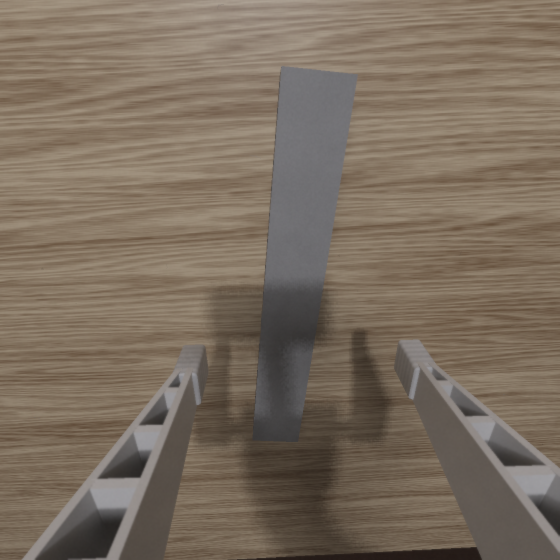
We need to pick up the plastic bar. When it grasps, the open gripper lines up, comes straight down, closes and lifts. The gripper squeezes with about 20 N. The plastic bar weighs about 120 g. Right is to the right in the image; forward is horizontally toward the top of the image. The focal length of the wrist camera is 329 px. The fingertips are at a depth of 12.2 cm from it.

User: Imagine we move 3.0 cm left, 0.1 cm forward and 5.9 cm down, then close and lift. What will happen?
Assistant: A finger hits the plastic bar on the way in.

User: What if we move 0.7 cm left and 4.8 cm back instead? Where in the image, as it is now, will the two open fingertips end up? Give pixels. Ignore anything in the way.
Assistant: [202, 447] and [364, 442]

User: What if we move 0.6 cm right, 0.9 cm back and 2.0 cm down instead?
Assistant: [230, 346] and [389, 342]
